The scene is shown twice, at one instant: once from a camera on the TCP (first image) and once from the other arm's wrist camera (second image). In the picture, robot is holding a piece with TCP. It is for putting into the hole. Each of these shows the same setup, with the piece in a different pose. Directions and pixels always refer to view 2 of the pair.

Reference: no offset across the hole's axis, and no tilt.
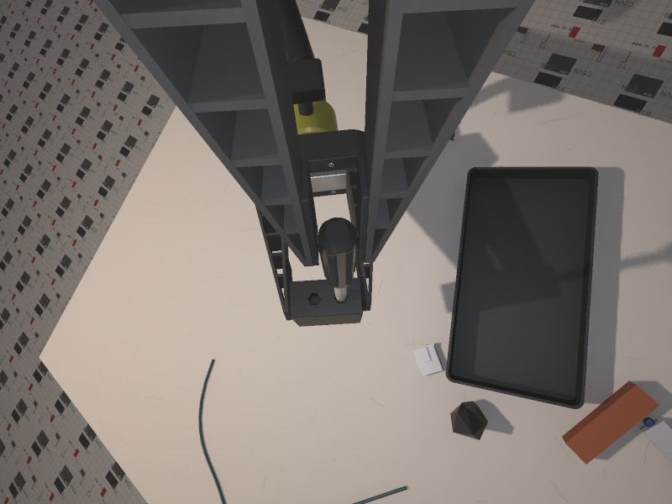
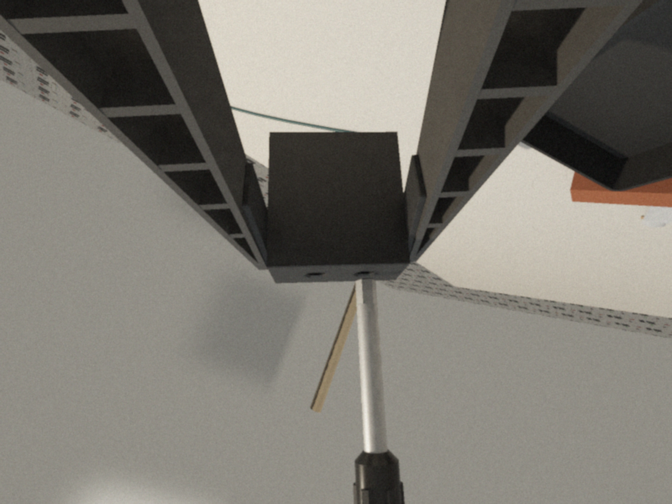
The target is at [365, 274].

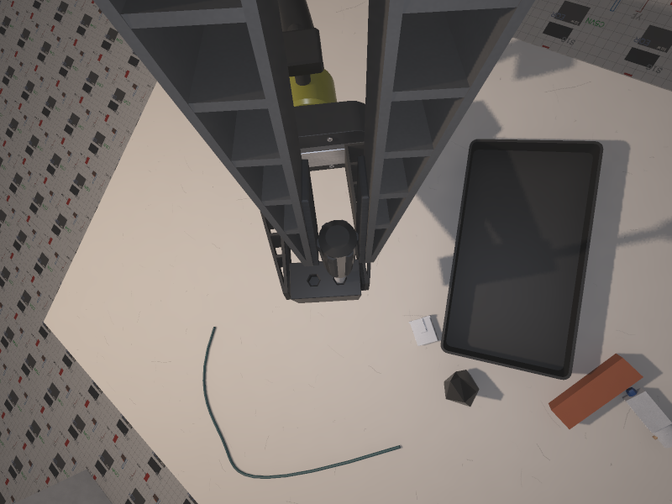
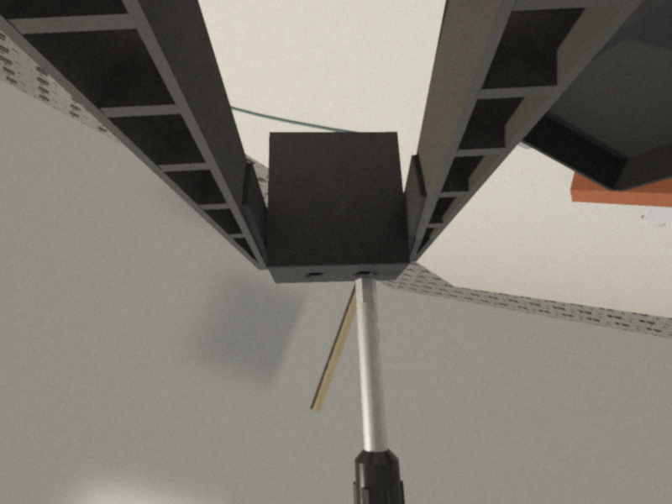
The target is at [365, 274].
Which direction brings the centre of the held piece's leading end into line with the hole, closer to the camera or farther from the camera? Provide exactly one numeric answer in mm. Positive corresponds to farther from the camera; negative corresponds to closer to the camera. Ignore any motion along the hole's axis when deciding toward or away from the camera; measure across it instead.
0
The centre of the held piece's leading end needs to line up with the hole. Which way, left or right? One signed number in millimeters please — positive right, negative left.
0
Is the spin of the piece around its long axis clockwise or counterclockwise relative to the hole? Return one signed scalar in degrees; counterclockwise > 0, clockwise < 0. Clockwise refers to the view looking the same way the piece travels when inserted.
0.0

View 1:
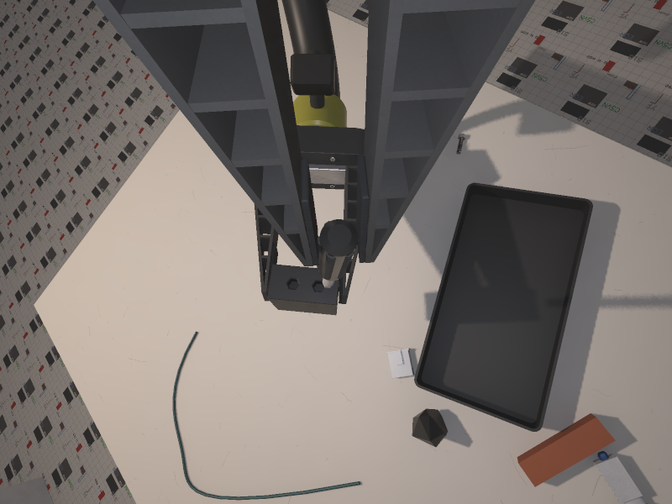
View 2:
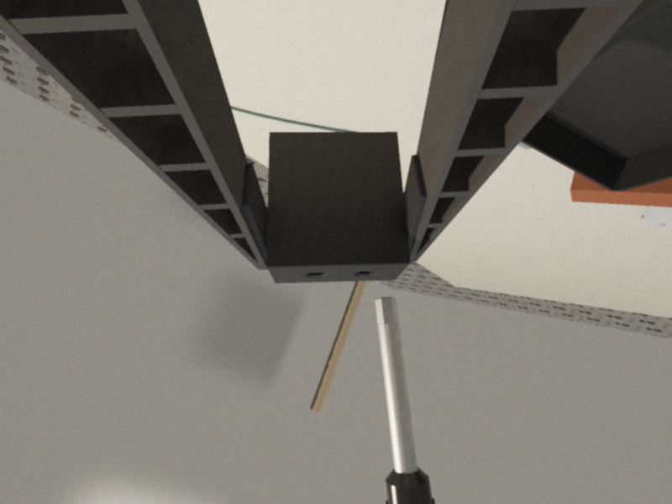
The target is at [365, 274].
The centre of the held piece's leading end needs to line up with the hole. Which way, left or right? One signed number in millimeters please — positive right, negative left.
-7
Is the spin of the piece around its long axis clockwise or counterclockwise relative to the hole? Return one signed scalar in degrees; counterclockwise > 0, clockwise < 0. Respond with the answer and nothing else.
4.2
